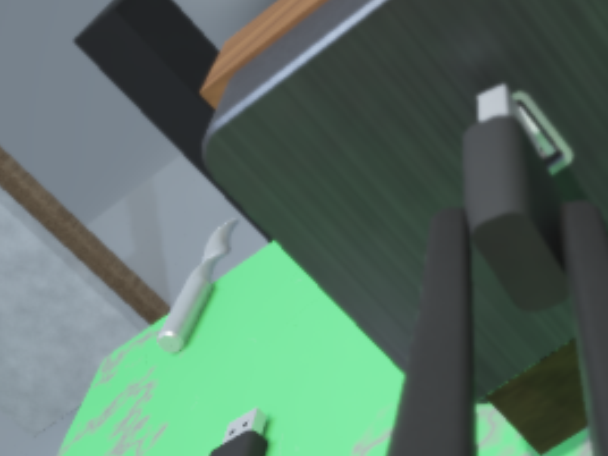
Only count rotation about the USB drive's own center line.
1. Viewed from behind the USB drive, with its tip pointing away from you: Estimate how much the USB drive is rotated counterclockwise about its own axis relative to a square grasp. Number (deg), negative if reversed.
24

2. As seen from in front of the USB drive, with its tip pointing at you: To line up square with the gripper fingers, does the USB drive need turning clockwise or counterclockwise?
Counterclockwise

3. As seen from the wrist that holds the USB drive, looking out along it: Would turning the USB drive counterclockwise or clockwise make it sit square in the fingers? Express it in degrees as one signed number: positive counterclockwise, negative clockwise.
-24

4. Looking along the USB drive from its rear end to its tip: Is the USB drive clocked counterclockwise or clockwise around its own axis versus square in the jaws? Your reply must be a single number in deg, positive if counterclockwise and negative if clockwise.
24
